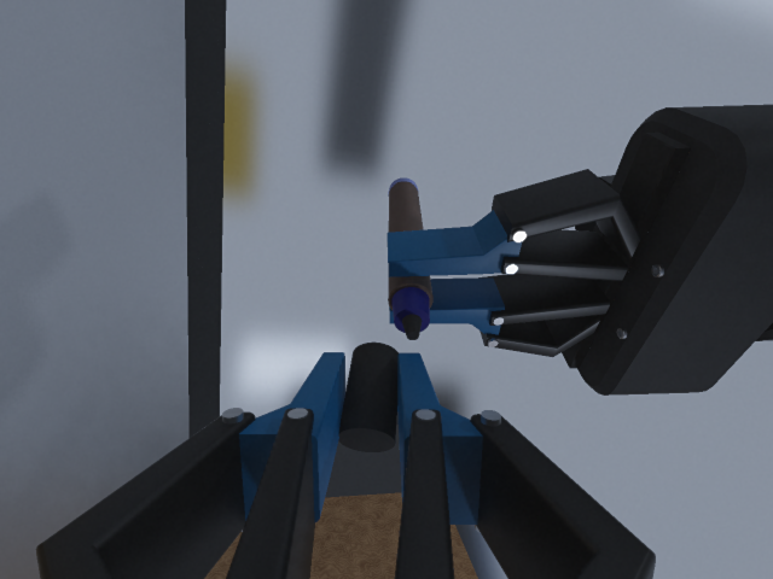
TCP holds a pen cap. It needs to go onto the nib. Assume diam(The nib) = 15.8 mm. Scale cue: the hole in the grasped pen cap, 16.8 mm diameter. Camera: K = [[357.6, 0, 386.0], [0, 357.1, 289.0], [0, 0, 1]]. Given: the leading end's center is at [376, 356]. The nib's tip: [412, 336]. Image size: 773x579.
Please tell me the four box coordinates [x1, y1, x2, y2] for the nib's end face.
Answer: [406, 331, 419, 340]

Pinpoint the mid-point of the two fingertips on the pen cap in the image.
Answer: [371, 382]

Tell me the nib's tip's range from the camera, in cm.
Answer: 13.6 cm

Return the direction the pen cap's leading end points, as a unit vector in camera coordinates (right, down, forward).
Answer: [0.08, -0.70, 0.71]

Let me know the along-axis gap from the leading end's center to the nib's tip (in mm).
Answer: 1.2 mm

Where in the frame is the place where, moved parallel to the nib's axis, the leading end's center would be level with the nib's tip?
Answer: [376, 354]

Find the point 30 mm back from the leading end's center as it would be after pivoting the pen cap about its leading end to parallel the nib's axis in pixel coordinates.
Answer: [373, 427]

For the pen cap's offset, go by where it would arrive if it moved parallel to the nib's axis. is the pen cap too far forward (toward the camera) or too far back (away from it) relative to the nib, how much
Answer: too far back, 10.1 mm

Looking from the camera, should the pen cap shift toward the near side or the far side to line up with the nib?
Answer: Near side

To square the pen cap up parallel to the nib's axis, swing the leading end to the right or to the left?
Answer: left

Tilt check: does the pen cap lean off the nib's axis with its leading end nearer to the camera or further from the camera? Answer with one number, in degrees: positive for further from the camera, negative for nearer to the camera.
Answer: -5

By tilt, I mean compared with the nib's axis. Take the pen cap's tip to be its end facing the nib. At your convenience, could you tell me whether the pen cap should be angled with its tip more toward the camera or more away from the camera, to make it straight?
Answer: Away

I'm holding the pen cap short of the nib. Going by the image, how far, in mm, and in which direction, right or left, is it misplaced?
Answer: 14.1 mm, left
